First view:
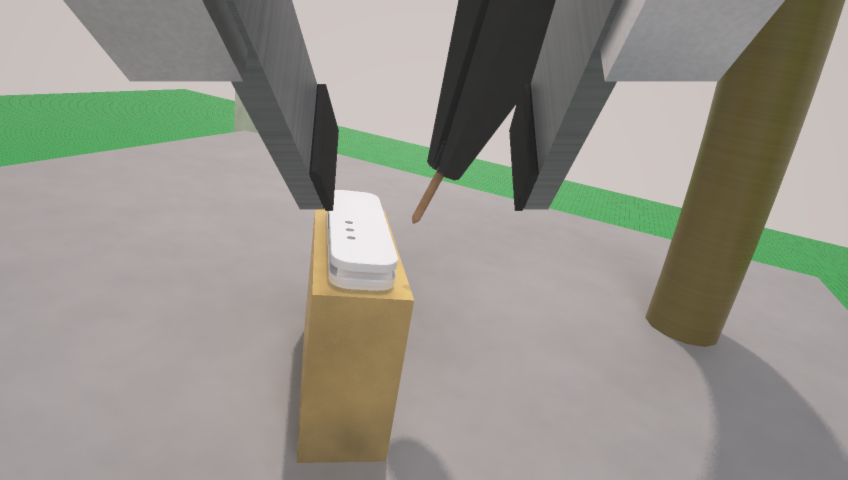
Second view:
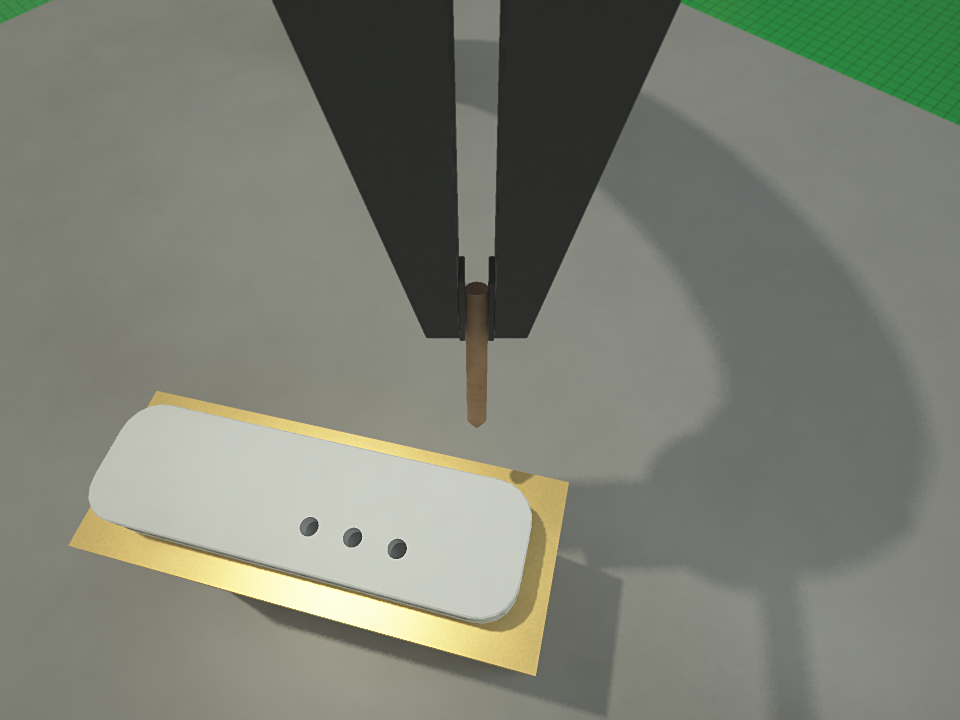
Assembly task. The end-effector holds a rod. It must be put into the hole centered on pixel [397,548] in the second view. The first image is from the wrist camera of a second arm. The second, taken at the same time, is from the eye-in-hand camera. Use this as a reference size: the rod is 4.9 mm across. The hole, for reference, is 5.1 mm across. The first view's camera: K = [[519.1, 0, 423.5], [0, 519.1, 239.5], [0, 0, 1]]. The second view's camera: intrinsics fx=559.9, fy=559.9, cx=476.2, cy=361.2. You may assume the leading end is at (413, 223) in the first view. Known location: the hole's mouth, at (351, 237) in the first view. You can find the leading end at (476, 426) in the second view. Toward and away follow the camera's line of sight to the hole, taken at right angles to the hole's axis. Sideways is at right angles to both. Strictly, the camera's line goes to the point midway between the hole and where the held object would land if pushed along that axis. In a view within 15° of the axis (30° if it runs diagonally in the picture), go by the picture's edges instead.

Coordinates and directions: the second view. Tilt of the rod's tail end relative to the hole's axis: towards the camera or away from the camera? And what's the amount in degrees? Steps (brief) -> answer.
Leading end at (476, 426)
30 mm back along its center line: (476, 333)
If it were straight, that would be at (469, 370)
The difference has a component of 36.5 px away from the camera
At about 4.14 px/mm, that's 36.5 / 4.14 = 8.8 mm
Its tail end leans asin(8.8 / 30) = 17° that way, so its leading end points towards the camera
So: away, 17 degrees

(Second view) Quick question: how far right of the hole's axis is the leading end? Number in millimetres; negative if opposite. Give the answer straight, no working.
30.0

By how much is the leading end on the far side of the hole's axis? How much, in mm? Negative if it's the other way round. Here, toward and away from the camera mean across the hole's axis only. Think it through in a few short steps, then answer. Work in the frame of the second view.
The second view: leading end at (476, 426), hole at (397, 548)
The first view: leading end at (413, 223), hole at (351, 237)
Let g be the gap along the axis, d the offset away from the second view's camera, and s the offset to the right in the second view
s ≈ 30.0 mm
In the second view it looks 7.9 mm out along the axis: 0.25 g + 0.89 d - 0.37 s = 7.9
In the first view it looks 11.7 mm out along the axis: 0.93 g + 0.25 d - 0.28 s = 11.7
Solving: g = 17.2 mm, d = 16.5 mm
So: 16.5
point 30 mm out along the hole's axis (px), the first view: (357, 187)
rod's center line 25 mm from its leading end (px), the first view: (435, 182)
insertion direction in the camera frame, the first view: [-0.16, 0.92, 0.36]
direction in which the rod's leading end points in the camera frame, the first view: [-0.47, 0.85, 0.23]
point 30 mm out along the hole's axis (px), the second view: (372, 521)
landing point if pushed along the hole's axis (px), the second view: (479, 449)
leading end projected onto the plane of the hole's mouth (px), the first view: (408, 252)

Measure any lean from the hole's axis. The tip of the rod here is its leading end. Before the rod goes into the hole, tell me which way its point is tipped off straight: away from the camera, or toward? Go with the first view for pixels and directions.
Toward

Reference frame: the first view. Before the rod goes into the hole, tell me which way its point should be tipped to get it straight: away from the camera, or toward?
Away

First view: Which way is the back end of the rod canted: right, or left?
It's canted right.
